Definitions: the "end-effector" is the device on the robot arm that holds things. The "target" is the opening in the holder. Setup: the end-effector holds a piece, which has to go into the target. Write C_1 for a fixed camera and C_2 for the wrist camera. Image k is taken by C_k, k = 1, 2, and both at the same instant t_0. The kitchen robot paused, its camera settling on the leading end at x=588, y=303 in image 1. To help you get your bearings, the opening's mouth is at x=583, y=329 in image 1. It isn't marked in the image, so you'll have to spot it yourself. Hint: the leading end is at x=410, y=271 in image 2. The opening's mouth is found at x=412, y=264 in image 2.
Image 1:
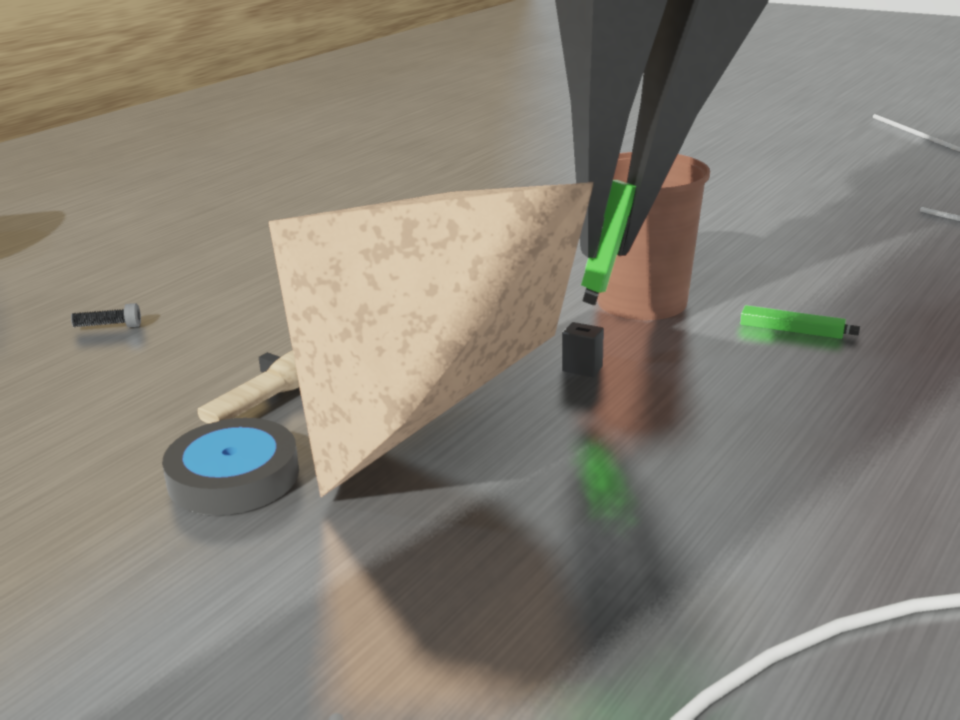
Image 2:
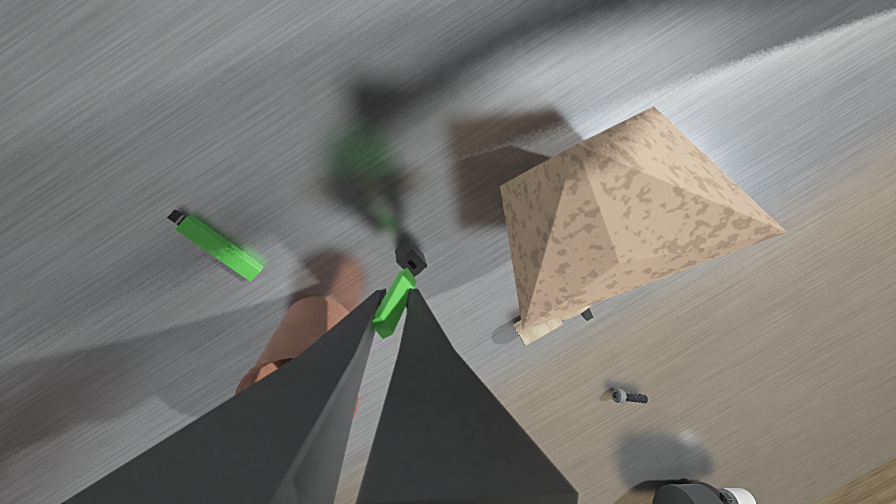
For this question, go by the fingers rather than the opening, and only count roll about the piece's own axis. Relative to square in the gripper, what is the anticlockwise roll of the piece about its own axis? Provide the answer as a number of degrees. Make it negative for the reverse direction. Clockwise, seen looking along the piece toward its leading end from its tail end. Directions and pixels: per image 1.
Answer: 30.9
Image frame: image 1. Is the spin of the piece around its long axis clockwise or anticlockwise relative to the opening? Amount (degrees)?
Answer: Clockwise, 6.5°
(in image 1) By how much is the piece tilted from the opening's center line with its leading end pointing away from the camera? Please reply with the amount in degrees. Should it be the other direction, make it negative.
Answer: -11.0
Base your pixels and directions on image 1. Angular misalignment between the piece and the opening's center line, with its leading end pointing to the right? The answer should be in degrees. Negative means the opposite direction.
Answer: -14.9
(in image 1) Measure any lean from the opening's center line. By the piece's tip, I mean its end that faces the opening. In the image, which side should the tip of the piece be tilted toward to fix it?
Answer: Right
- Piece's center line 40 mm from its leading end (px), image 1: x=621, y=191
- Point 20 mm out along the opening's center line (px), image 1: x=583, y=277
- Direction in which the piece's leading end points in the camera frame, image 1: [-0.25, 0.92, 0.30]
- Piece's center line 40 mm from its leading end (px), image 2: x=384, y=323
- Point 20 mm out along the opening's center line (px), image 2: x=416, y=283
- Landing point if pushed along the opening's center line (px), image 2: x=408, y=262
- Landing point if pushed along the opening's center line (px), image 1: x=588, y=329
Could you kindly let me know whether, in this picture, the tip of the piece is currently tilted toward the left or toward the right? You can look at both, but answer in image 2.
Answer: The tip is tilted toward the right.
